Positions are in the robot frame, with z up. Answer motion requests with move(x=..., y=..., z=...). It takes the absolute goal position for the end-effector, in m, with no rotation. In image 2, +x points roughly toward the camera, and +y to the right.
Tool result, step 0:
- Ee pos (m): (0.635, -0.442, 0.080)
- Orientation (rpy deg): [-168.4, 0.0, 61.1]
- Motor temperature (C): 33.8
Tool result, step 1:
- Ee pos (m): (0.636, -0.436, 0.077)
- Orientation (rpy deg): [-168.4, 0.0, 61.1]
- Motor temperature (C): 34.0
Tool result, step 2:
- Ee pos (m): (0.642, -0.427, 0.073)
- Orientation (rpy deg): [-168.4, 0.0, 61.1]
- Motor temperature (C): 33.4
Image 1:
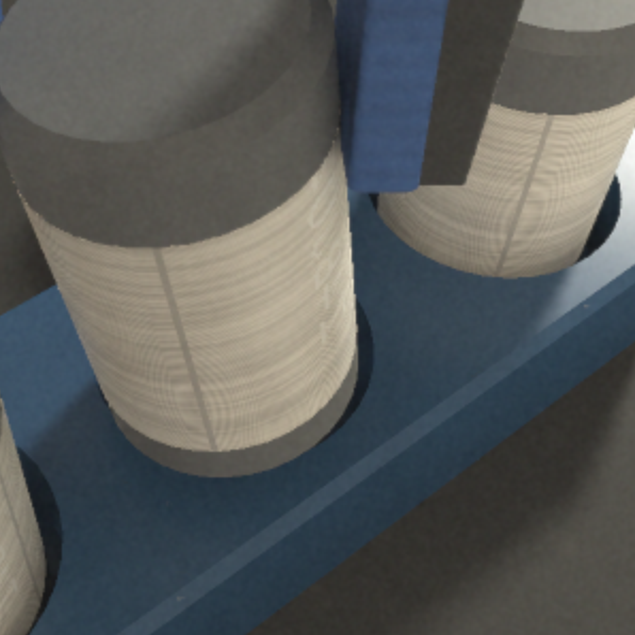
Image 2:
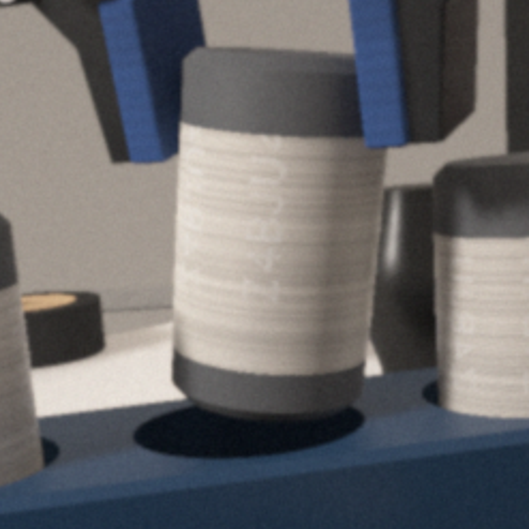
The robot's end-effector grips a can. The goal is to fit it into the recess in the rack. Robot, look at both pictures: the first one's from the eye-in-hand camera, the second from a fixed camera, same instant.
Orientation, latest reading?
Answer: [-168.4, 0.0, 61.1]
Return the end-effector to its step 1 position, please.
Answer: move(x=0.636, y=-0.436, z=0.077)
